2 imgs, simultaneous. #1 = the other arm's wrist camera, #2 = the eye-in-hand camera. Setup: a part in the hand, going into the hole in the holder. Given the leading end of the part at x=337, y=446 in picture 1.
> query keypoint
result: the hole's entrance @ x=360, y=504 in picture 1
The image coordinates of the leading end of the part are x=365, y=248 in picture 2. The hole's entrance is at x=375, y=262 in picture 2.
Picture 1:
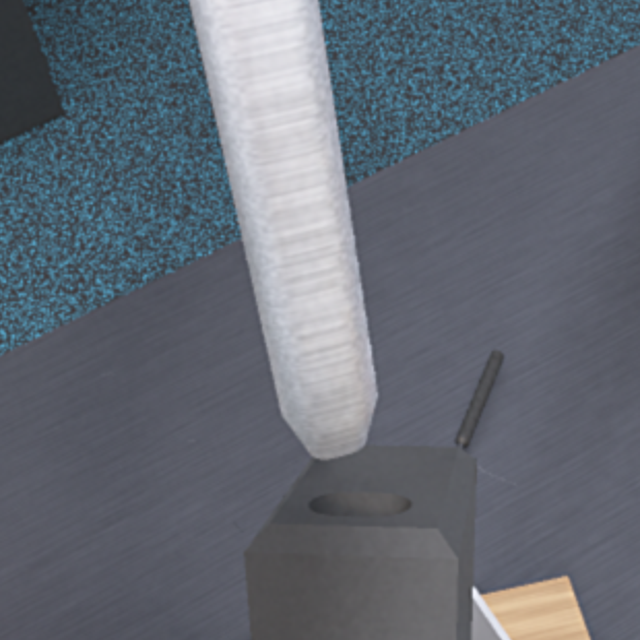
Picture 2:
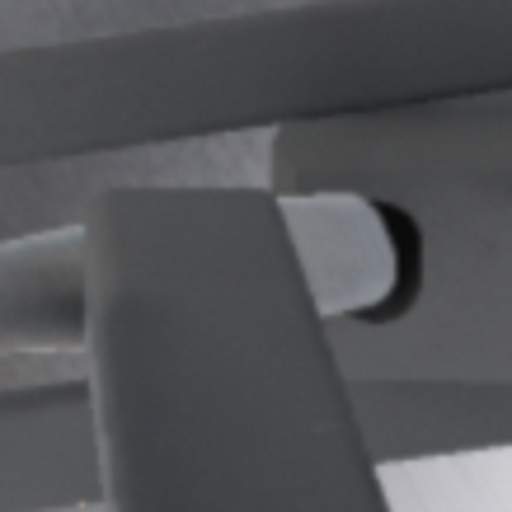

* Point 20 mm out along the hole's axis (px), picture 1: x=353, y=255
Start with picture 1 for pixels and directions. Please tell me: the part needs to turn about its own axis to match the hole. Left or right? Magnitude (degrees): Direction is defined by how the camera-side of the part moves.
23° left
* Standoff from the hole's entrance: 5.2 mm
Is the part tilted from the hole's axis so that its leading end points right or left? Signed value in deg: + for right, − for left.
8
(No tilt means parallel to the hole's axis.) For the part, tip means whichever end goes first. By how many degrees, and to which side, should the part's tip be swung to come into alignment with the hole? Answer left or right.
8 degrees, left
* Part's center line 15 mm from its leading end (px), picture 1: x=304, y=267
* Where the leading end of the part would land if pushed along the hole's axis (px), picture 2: x=365, y=239
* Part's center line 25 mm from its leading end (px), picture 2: x=249, y=264
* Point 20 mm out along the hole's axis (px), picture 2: x=375, y=304
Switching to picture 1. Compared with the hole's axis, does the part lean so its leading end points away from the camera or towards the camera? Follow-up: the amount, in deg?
15° away
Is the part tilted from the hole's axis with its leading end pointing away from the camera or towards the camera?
Away
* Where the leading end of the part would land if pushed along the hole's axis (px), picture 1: x=339, y=506
